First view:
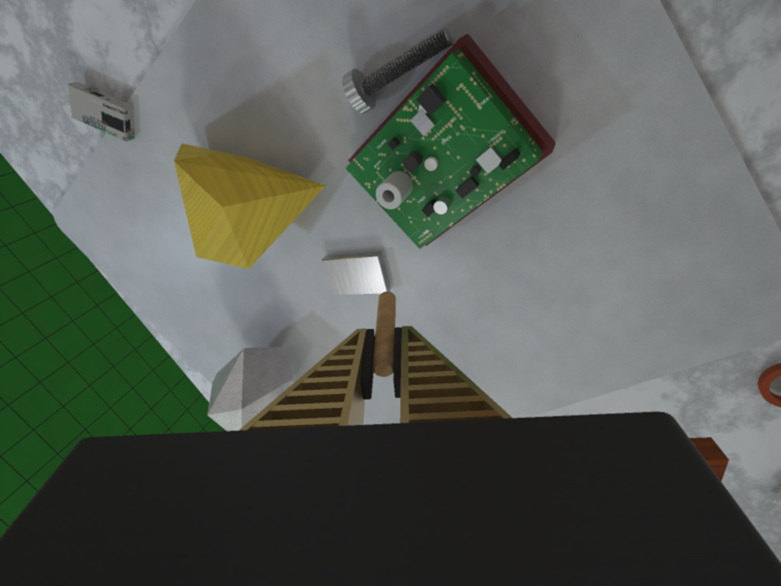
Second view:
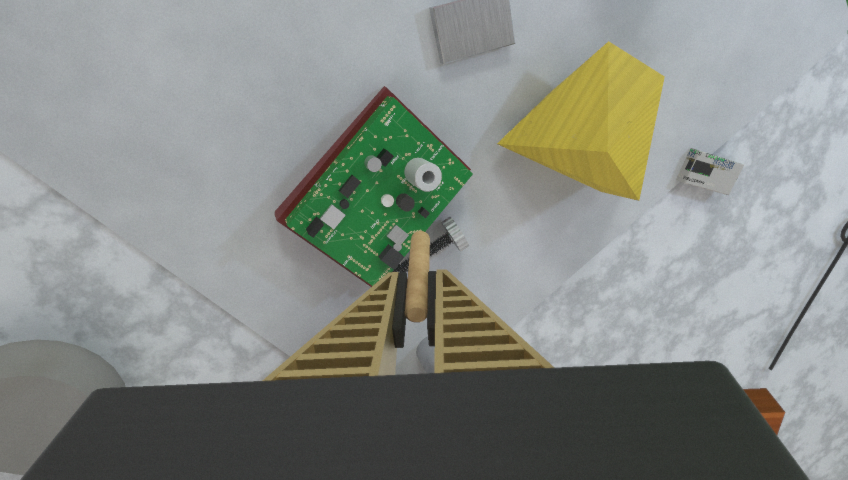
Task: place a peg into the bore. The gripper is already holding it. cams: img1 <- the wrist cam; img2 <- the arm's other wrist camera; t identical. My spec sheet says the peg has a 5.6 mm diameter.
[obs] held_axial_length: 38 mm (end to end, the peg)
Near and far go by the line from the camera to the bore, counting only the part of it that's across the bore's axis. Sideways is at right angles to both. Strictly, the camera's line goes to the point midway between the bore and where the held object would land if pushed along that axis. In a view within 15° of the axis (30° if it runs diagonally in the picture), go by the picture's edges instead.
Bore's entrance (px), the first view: [388, 196]
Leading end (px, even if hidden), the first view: [387, 297]
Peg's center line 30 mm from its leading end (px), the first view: [384, 351]
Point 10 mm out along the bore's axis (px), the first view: [379, 205]
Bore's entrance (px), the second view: [428, 177]
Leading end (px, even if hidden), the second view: [420, 238]
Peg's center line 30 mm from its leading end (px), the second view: [417, 294]
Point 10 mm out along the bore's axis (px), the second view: [436, 182]
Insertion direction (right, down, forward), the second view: [-0.35, -0.30, 0.89]
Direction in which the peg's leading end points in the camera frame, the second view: [0.02, -0.46, 0.89]
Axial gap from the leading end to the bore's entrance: 73 mm
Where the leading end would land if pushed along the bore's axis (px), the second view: [362, 186]
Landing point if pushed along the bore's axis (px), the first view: [452, 204]

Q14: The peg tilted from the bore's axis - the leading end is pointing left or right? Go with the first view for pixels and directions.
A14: Left

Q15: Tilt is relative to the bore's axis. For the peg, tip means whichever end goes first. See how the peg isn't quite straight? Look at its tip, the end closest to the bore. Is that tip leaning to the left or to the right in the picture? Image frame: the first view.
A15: Left

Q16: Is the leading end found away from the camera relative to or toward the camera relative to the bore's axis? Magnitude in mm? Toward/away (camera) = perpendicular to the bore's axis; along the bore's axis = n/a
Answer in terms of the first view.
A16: Toward, 18 mm

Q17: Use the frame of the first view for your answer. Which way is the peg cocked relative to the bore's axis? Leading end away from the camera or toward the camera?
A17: Away

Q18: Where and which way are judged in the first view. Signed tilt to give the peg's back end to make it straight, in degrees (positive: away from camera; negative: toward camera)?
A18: +20°

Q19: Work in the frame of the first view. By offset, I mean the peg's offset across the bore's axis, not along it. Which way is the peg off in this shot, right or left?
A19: It's off to the right.

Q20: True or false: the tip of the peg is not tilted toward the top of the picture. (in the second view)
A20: False

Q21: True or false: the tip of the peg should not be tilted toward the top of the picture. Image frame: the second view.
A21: True

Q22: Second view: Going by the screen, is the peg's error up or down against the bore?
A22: The error is down on the screen.

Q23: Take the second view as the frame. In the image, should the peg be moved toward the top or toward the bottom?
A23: Top
